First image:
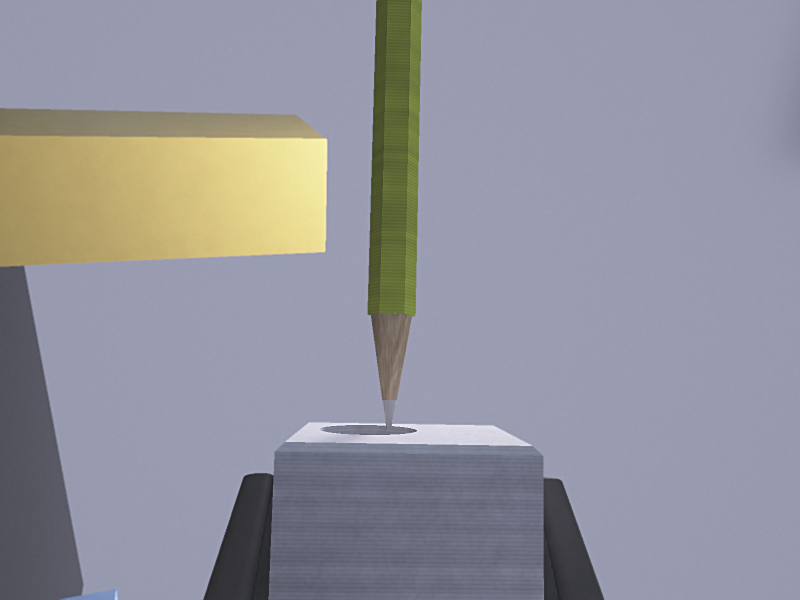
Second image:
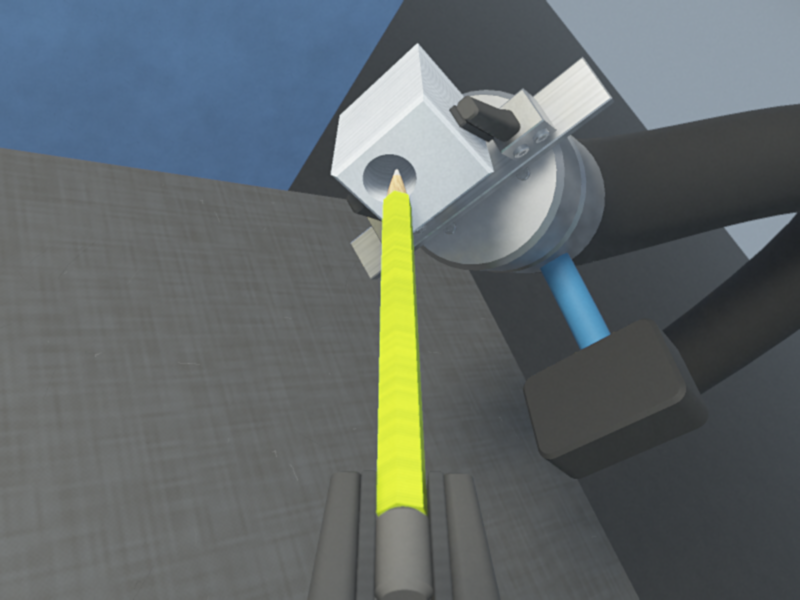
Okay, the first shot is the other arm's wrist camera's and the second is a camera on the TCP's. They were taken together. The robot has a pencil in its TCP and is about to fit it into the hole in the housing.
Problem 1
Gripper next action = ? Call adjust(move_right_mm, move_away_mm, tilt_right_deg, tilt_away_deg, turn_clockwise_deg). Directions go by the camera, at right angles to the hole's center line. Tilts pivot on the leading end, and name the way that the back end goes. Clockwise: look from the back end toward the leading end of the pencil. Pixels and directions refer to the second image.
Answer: adjust(-2.1, 2.7, 0, 0, 0)
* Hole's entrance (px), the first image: [368, 429]
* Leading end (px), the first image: [388, 428]
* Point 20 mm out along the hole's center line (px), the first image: [371, 307]
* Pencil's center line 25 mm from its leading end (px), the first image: [392, 278]
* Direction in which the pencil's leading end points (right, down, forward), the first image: [-0.02, 0.99, -0.11]
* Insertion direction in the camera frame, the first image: [-0.02, 0.99, -0.11]
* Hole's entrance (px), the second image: [389, 178]
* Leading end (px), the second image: [396, 170]
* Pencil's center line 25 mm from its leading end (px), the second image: [397, 215]
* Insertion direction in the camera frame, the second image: [-0.01, -0.63, 0.78]
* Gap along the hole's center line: 0.2 mm
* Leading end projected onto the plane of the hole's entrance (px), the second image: [396, 170]
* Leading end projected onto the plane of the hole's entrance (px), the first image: [388, 429]
